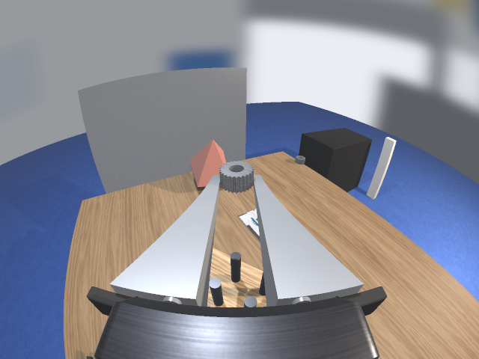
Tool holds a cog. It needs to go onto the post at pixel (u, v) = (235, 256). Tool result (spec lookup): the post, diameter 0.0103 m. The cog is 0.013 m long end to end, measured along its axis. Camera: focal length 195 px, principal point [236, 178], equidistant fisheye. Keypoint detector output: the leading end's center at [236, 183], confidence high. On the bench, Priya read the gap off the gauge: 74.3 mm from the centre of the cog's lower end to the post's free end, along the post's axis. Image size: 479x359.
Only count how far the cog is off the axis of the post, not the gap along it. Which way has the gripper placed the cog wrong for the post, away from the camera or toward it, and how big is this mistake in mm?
Away from the camera, 14 mm.

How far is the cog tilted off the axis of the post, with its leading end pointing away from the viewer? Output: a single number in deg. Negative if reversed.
0
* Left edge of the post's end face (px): [230, 256]
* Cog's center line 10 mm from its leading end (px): [236, 172]
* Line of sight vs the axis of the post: 35 degrees
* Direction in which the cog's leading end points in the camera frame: [0.02, 0.85, 0.52]
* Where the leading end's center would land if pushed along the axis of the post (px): [236, 245]
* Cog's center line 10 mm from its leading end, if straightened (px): [236, 172]
